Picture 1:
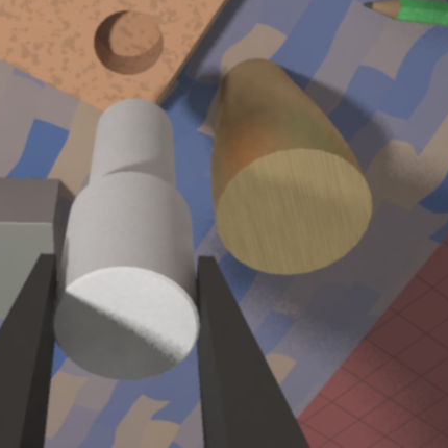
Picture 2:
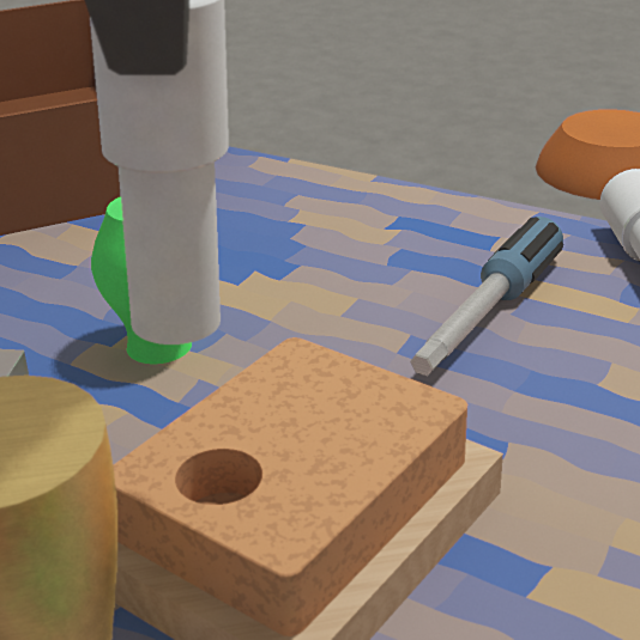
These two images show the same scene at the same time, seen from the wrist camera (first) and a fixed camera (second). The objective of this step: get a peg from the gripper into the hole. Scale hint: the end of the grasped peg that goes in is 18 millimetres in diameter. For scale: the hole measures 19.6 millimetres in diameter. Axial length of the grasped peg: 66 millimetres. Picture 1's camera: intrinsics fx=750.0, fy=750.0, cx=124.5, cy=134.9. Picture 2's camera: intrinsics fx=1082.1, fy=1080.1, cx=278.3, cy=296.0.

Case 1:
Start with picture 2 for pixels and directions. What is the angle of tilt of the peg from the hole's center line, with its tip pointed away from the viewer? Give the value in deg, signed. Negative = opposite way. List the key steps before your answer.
Tip at (176, 321)
30 mm back along its center line: (167, 185)
If it were straight, that would be at (161, 186)
The difference has a component of 0.7 px away from the viewer
At about 2.13 px/mm, that's 0.7 / 2.13 = 0.3 mm
Its tail end leans asin(0.3 / 30) = 1° that way, so its tip points toward the viewer
Answer: -1

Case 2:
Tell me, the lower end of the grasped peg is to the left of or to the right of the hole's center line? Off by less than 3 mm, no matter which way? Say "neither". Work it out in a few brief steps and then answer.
Tip at (176, 321), hole at (218, 475)
Gap along the axis ≈ 41.3 mm
Pushed straight in, it lands at (193, 479)
Its miss has a component of 25.5 px to the left
Scale that way ≈ 4.51 px/mm
Offset = 25.5 / 4.51 = 5.7 mm
Answer: Left
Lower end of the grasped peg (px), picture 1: (134, 133)
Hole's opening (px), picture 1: (128, 43)
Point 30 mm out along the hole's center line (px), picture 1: (127, 91)
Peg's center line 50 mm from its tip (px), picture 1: (128, 264)
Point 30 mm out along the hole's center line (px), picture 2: (208, 363)
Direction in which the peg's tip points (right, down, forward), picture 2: [0.01, 0.87, 0.49]
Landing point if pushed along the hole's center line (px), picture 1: (134, 61)

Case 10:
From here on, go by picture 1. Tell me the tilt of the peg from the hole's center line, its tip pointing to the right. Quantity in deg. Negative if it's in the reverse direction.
1
